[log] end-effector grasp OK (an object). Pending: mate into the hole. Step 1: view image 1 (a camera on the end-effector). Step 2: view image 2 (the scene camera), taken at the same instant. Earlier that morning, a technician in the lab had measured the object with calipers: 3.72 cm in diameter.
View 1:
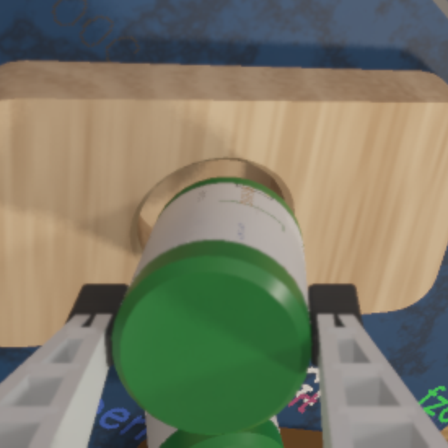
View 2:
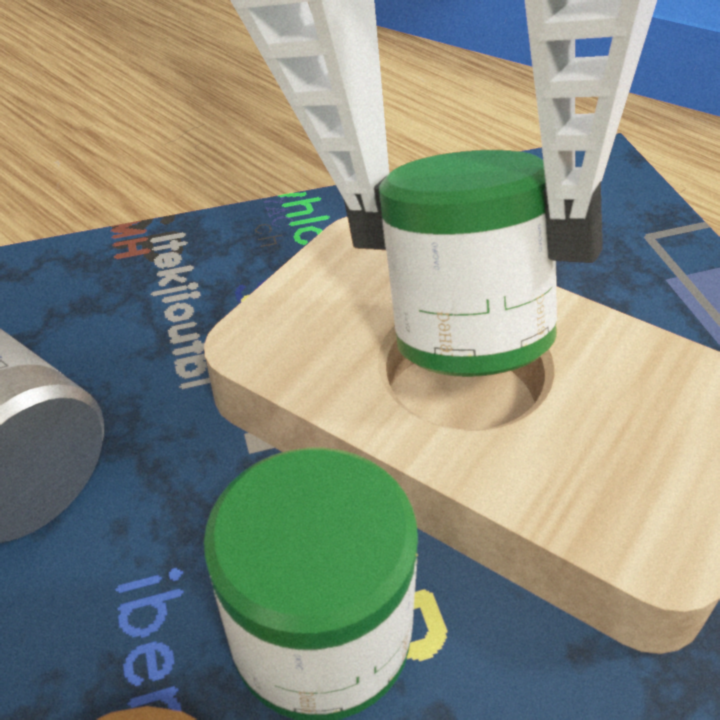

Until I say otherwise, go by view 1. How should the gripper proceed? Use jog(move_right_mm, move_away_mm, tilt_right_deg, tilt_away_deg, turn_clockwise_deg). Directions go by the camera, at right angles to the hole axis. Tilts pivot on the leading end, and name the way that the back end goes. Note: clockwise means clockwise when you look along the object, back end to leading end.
jog(-2.1, -0.1, 12, 18, 0)
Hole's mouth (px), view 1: (214, 227)
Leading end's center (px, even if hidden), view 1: (228, 244)
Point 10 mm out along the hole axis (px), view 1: (221, 254)
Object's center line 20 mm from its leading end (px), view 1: (220, 289)
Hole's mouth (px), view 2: (465, 362)
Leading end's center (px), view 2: (476, 343)
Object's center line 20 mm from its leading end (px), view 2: (470, 263)
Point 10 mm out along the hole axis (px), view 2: (468, 332)
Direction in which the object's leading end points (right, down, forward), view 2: [0.12, 0.89, 0.44]
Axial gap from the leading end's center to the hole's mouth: 7 mm
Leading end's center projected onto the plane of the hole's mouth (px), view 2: (473, 364)
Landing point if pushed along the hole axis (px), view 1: (222, 225)
